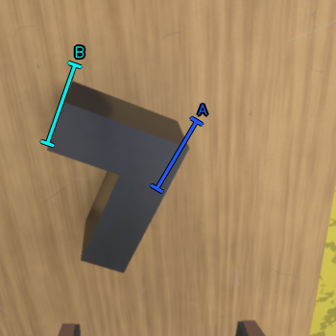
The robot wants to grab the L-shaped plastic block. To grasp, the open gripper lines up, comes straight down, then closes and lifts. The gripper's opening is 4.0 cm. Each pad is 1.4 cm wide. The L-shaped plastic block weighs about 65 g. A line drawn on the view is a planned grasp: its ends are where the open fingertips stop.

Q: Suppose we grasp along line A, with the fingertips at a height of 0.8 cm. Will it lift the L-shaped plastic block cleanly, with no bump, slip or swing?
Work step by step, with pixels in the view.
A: Open fingertips: (156, 188) and (196, 121)
Way in: a finger hits the L-shaped plastic block at (148, 210).
Answer: No.
